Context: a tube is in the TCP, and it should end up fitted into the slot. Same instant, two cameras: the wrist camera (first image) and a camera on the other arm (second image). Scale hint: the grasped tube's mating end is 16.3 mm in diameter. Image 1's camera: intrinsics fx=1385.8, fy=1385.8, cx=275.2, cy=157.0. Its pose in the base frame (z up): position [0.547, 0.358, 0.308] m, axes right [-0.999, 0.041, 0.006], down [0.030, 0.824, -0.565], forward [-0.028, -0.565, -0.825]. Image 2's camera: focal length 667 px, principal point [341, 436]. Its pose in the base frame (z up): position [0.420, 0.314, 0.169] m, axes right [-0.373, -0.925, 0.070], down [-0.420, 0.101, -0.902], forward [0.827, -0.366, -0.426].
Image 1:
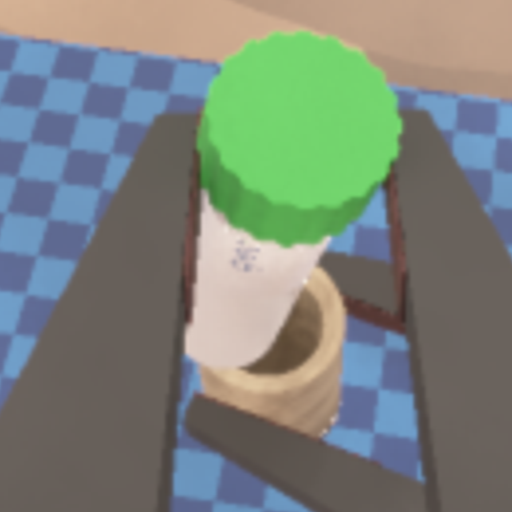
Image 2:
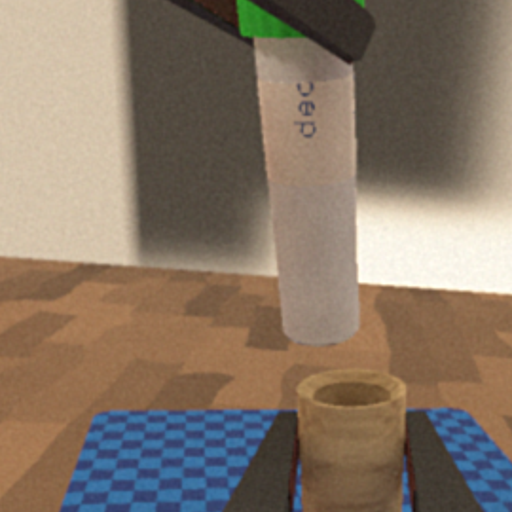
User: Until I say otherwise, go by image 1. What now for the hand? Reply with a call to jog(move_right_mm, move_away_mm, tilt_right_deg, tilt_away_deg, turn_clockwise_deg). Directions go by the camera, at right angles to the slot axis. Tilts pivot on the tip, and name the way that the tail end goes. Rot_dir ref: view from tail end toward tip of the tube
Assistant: jog(6.7, 3.8, -10, 6, 0)
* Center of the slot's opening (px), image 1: [268, 319]
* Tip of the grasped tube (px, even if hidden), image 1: [222, 316]
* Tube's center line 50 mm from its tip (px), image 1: [278, 179]
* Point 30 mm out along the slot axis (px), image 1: [263, 231]
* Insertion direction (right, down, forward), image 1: [0.02, 0.50, 0.87]
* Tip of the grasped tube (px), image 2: [321, 329]
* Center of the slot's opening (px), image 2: [351, 387]
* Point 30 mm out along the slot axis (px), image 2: [350, 245]
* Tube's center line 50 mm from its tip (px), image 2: [304, 66]
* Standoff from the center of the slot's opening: 11.6 mm
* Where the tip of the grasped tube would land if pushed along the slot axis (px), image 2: [322, 380]
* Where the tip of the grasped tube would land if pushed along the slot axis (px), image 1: [226, 346]

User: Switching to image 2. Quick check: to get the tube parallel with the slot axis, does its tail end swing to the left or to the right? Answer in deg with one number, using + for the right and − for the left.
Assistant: 2

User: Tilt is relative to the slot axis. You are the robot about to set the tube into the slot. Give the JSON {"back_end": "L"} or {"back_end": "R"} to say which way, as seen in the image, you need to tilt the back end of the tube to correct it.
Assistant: {"back_end": "R"}

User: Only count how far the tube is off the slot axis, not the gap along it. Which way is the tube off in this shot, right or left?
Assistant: It's off to the left.

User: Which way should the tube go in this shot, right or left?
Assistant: It should go right.
